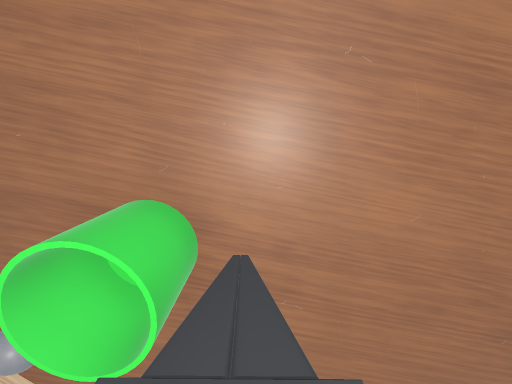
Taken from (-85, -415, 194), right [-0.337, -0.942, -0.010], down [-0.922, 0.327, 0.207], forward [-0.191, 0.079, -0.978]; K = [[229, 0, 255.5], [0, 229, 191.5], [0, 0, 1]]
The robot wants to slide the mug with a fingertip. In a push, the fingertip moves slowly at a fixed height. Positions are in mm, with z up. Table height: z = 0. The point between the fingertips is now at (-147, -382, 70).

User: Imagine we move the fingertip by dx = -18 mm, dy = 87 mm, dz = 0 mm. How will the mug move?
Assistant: It slides, and turns clockwise by about 35° (seen from above).
